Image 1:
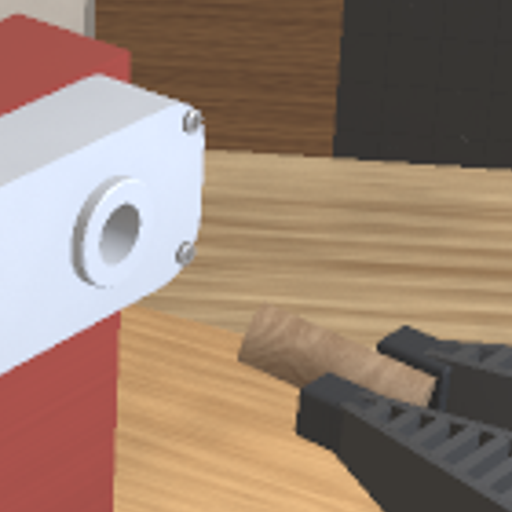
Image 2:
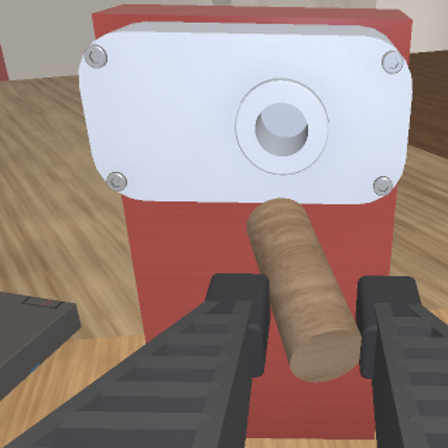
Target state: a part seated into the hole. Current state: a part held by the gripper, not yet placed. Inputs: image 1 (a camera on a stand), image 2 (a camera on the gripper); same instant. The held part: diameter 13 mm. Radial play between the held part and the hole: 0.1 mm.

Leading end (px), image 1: [252, 331]
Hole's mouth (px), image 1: [119, 234]
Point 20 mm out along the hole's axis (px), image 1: [197, 264]
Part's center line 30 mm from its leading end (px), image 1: [389, 393]
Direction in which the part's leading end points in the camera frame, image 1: [-0.89, -0.41, 0.21]
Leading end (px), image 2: [277, 224]
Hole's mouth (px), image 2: [281, 130]
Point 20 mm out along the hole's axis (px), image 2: [276, 154]
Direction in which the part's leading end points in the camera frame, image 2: [-0.27, -0.69, 0.67]
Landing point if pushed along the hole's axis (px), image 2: [285, 171]
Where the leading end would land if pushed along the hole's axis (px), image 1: [120, 279]

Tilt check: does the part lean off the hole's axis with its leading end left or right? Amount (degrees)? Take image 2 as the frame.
Left, 18.4°

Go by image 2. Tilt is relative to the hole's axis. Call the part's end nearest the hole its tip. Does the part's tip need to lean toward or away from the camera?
It needs to lean away from the camera.

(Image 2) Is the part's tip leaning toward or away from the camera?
It's leaning toward the camera.

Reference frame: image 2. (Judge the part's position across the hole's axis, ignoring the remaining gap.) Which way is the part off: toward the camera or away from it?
Away from the camera, 10.3 mm.

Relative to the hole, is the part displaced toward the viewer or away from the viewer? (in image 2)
Away from the viewer

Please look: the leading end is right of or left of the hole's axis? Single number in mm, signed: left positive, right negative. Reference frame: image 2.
-2.6

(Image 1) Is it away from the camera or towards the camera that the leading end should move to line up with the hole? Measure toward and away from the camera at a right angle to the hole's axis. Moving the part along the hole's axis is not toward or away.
Towards

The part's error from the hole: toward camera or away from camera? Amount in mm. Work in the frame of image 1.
Away from camera, 6.3 mm.
